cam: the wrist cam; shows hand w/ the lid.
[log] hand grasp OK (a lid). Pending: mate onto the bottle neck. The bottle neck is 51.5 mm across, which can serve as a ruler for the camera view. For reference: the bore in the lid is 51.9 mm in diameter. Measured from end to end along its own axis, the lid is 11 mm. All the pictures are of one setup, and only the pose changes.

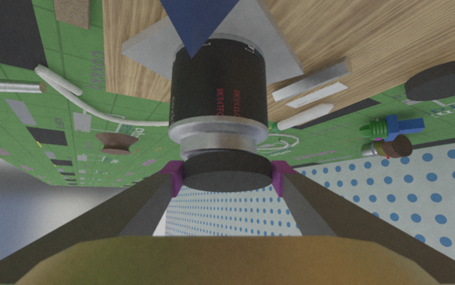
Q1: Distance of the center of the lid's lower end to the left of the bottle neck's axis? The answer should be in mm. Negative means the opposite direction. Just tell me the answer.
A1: -5.8
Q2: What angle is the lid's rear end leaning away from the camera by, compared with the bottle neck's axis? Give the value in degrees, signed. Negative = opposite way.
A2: -9
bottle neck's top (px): [218, 158]

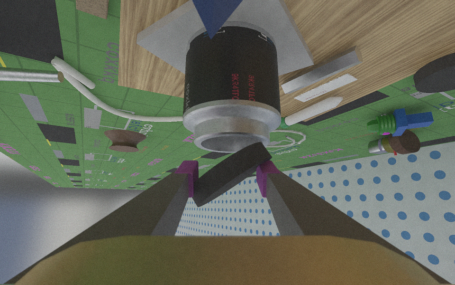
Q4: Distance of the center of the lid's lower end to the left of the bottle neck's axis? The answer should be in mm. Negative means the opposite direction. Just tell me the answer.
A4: 3.9
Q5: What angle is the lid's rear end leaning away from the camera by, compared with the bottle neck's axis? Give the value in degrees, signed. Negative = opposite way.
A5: -1
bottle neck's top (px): [231, 144]

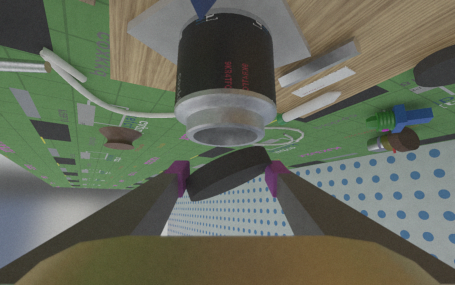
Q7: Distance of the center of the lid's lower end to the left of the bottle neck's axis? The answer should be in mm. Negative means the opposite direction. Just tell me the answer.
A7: 0.0
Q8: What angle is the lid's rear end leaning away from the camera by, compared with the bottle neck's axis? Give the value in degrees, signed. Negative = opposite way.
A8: -4
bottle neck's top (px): [225, 137]
